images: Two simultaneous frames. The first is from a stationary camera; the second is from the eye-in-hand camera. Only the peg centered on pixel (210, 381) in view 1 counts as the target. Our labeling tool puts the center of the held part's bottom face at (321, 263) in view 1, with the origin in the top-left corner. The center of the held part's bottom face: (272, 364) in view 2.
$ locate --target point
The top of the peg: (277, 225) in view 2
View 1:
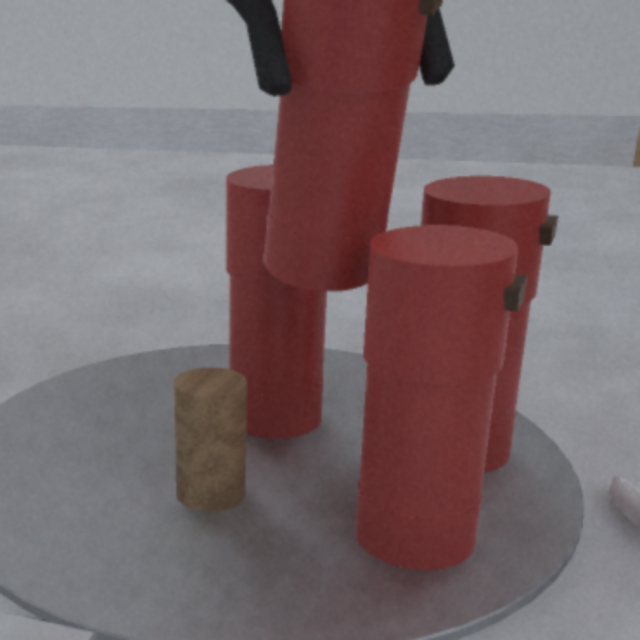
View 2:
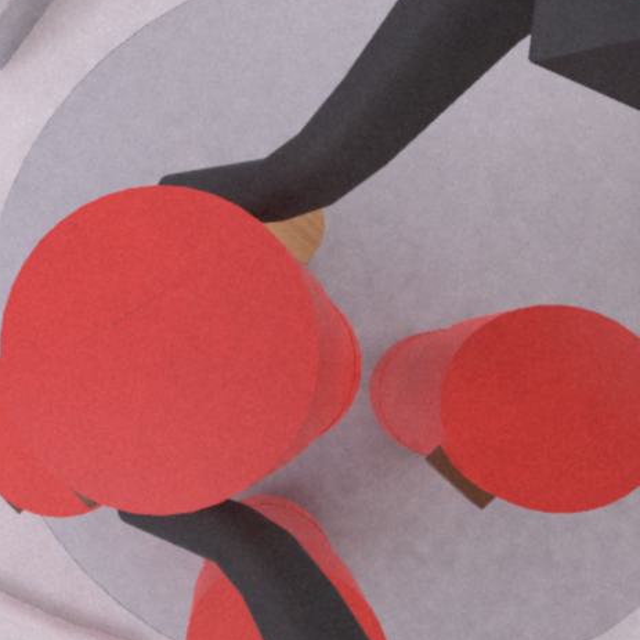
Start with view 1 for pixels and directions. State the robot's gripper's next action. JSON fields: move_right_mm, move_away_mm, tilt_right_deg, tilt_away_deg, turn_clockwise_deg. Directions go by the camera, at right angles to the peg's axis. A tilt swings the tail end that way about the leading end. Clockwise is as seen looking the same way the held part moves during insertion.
{"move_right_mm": -26.0, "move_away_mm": -9.2, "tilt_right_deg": -4, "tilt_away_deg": 10, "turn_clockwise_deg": 0}
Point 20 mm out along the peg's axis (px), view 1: (210, 305)
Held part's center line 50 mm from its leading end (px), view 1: (348, 52)
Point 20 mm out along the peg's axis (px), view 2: (282, 206)
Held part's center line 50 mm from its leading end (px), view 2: (203, 355)
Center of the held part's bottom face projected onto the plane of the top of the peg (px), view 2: (266, 364)
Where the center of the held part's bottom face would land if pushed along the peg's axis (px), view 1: (316, 368)

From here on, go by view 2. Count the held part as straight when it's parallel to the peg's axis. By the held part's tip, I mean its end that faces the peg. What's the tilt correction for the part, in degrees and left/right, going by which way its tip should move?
11° left
